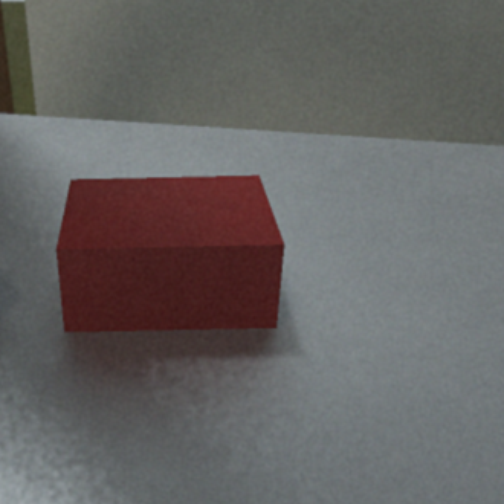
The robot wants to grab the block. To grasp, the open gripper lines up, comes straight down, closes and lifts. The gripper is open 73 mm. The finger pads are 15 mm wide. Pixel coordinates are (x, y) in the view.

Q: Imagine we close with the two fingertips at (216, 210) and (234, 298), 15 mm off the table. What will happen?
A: It's held firmly, and lifts cleanly.
